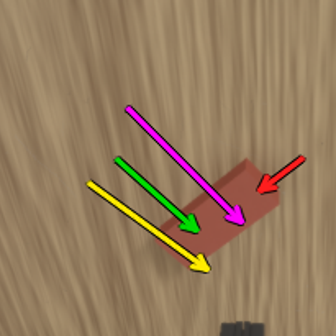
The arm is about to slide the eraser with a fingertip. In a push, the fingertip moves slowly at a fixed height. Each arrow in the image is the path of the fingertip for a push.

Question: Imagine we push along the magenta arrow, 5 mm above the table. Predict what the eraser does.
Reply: It slides, and turns clockwise by about 45° (seen from above).
